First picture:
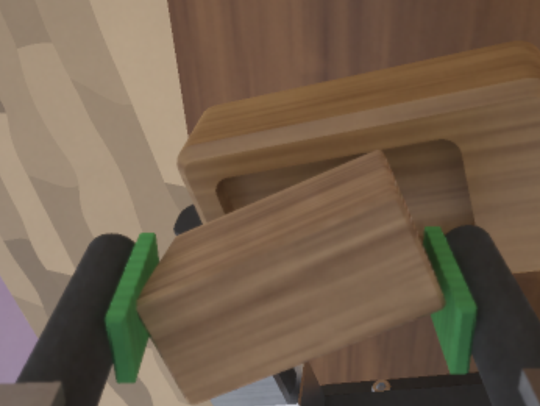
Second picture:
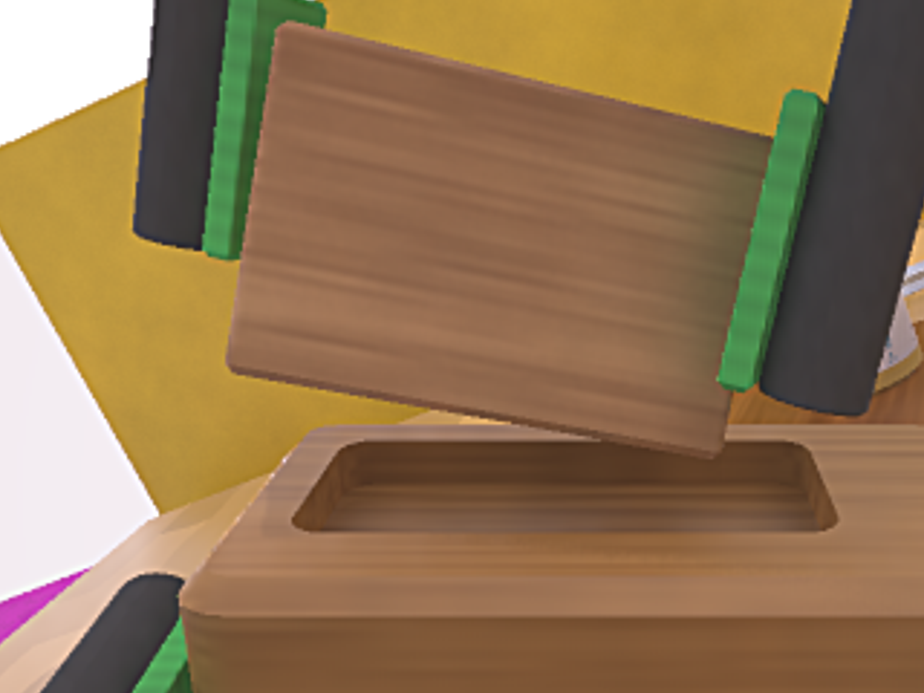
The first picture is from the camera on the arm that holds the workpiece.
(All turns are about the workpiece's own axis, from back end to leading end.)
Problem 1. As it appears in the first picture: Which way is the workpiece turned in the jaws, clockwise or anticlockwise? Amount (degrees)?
24 degrees anticlockwise

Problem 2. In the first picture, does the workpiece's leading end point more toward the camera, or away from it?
away
